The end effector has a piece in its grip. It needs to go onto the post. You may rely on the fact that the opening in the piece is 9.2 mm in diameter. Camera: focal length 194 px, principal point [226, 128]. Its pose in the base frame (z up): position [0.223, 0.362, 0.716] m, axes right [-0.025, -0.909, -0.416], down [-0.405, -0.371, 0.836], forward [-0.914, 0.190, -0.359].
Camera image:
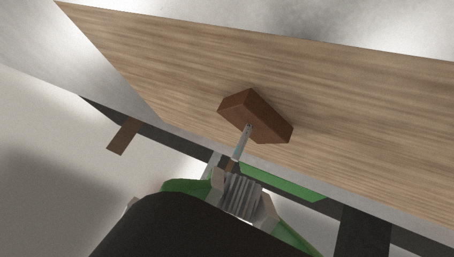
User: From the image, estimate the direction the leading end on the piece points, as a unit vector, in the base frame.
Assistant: [-0.03, 0.05, -1.00]
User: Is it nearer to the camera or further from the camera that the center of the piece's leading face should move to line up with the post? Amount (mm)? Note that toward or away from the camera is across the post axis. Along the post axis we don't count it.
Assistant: Unclear from this view: somewhere between 26 mm further and 42 mm further. I'd look again from closer, or from another side.
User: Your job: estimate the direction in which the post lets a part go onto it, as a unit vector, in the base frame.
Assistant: [0.00, 0.00, -1.00]
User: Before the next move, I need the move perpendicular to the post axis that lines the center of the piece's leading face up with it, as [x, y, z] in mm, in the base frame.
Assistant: [-35.3, 14.5, 0.0]
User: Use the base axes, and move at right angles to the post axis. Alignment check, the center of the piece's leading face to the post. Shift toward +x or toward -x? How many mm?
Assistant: Can't tell exactly from this view: probably between 43 mm -x and 28 mm -x. A closer look or another angle would help.
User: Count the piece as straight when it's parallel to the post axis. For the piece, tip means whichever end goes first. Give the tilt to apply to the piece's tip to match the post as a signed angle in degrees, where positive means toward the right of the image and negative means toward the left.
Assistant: +3°
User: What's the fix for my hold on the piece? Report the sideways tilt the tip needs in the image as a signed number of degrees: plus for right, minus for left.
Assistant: 3°
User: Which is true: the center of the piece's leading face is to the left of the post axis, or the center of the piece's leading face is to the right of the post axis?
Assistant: right
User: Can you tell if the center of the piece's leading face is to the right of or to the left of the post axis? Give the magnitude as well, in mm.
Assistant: right, 12 mm
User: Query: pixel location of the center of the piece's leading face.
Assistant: [242, 180]
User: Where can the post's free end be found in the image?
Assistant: [234, 160]
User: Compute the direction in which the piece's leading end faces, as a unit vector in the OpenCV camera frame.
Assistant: [0.37, -0.84, 0.39]
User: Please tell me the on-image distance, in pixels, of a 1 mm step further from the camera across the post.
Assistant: 0.3
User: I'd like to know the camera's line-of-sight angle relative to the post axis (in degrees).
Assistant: 76°
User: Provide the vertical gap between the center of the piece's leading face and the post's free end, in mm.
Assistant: 20 mm
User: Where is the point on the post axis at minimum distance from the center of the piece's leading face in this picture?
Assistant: [225, 180]
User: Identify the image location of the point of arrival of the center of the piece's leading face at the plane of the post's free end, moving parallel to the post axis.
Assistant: [253, 155]
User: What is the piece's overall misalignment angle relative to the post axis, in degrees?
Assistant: 3°
